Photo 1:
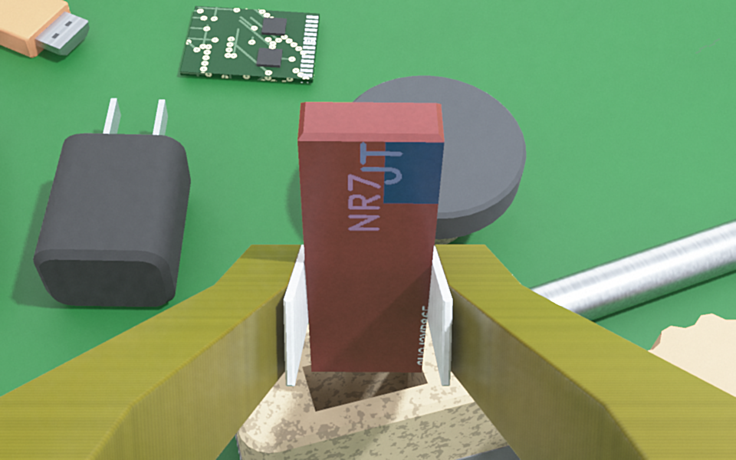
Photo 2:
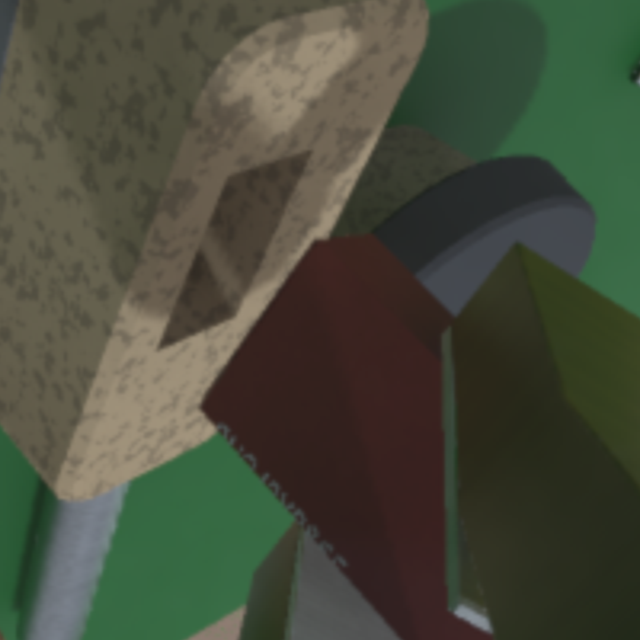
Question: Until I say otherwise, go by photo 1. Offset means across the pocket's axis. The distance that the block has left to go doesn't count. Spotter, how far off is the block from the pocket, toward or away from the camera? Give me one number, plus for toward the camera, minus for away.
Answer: +1.0 mm

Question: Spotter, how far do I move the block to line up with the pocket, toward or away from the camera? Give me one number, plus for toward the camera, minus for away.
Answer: -1.0 mm

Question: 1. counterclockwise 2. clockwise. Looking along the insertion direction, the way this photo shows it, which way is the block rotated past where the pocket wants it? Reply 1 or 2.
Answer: 2

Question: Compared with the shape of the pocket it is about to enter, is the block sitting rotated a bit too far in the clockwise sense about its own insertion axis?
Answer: Yes

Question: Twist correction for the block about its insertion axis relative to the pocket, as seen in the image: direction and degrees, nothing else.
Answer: counterclockwise 17°
